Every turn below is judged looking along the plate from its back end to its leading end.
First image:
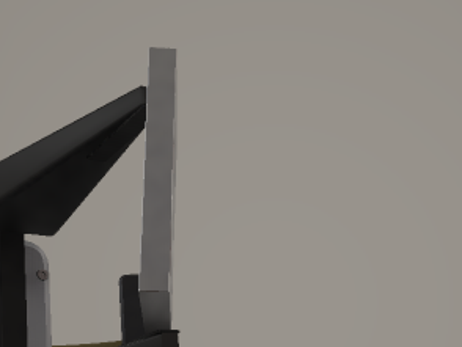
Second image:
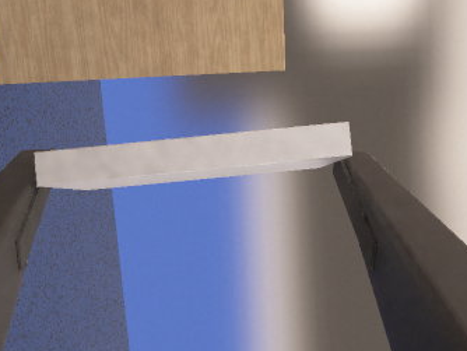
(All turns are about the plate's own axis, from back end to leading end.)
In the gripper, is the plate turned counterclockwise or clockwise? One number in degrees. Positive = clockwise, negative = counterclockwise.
-6
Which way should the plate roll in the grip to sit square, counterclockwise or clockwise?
clockwise
